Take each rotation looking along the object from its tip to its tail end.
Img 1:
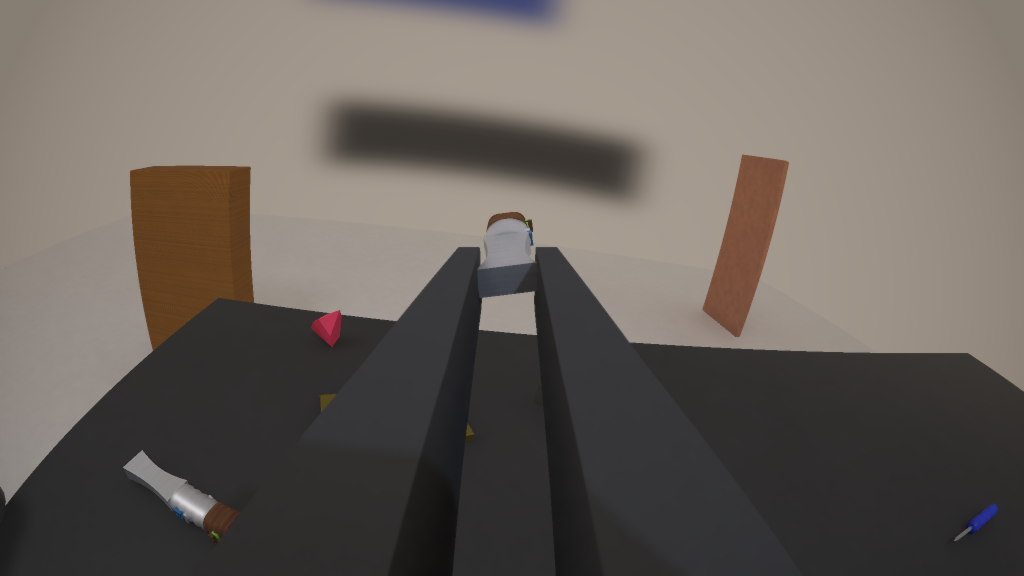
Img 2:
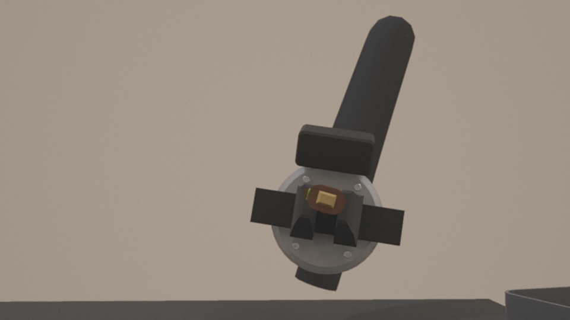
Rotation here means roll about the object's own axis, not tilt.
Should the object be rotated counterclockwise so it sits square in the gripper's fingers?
yes
